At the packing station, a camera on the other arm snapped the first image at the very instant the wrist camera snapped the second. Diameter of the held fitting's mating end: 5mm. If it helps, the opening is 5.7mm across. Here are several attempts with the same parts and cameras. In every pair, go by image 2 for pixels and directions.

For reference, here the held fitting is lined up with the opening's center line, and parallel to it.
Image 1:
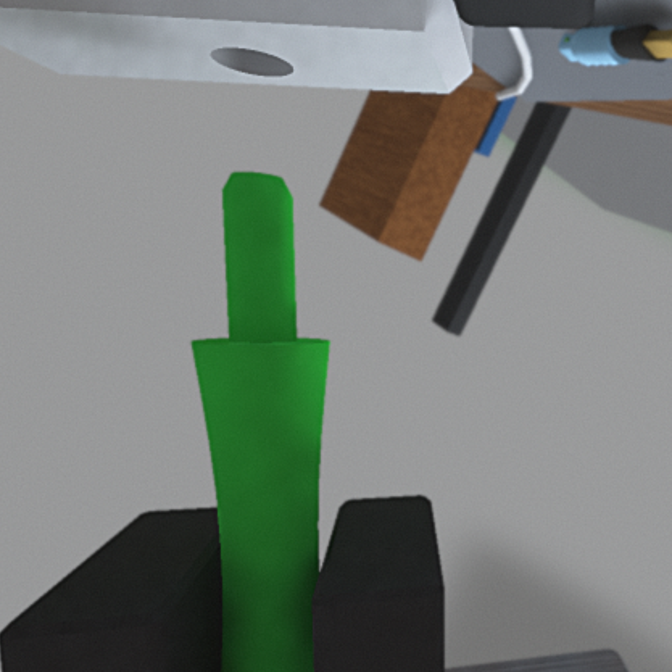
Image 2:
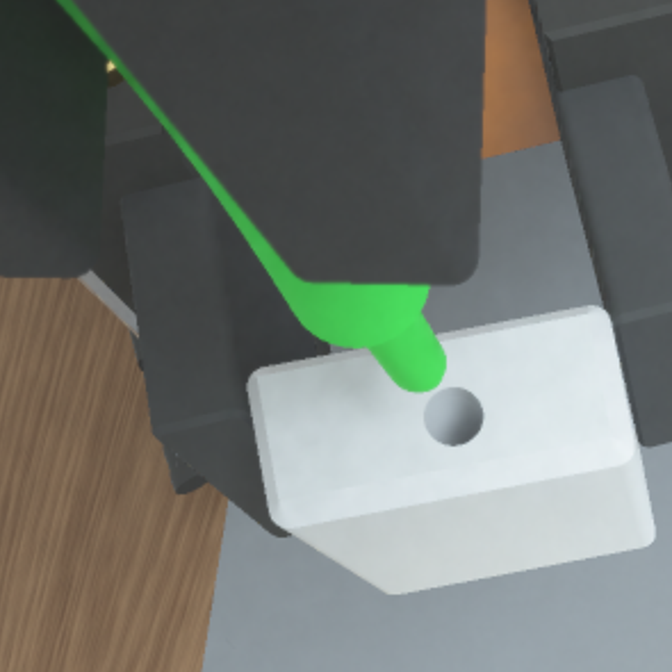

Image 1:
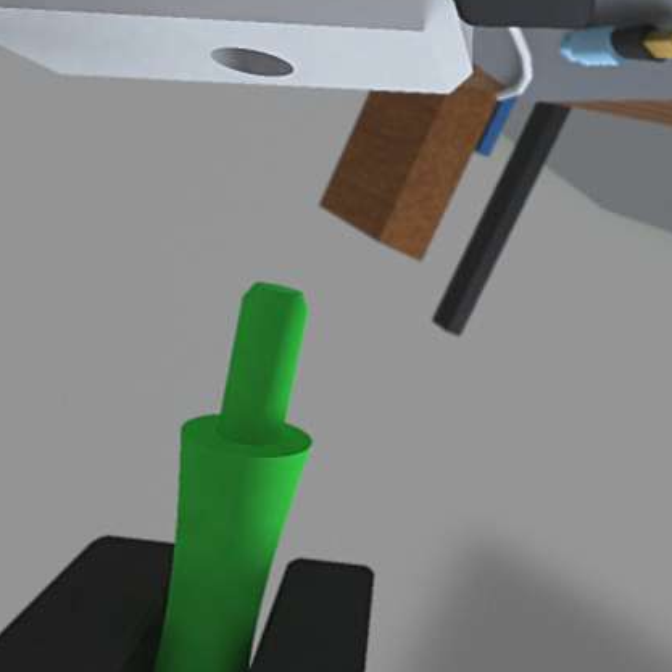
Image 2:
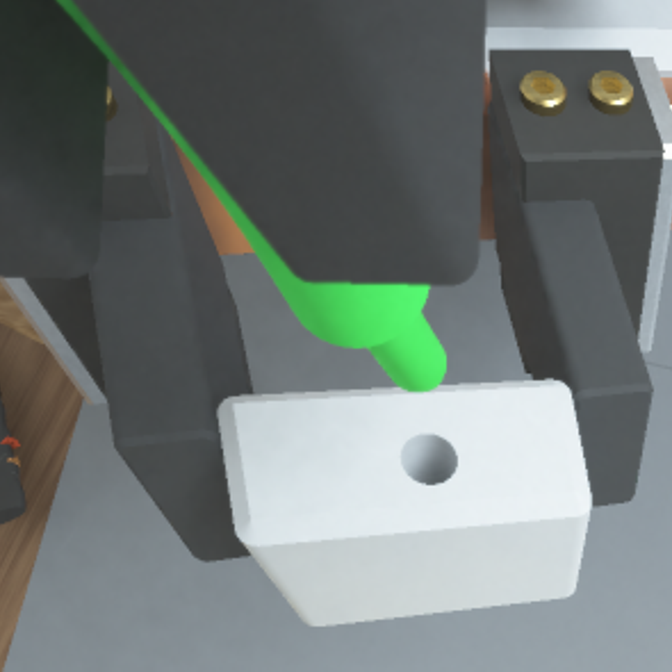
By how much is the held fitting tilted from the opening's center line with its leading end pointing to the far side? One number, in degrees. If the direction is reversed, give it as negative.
3.4

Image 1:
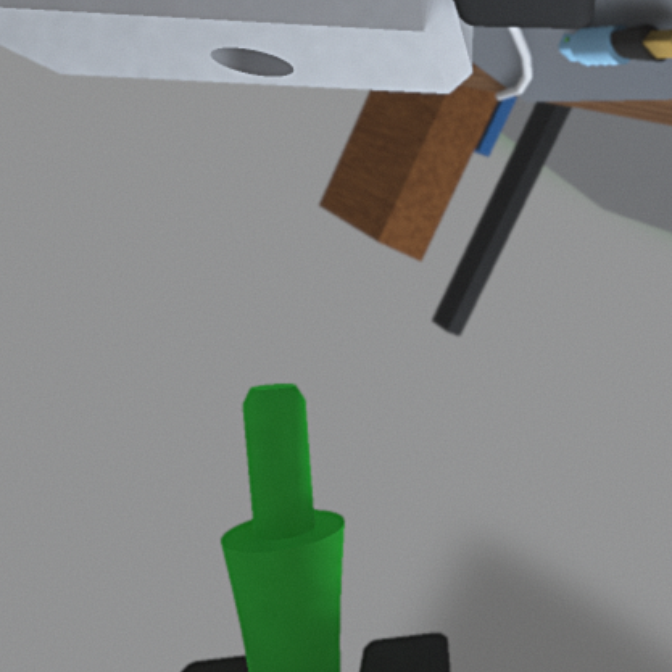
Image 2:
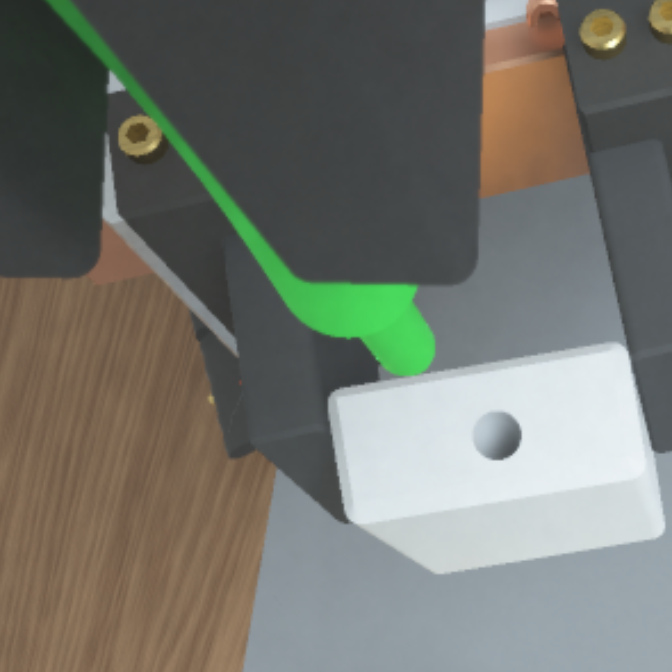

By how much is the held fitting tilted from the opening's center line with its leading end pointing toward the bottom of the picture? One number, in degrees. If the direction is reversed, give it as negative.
-0.1
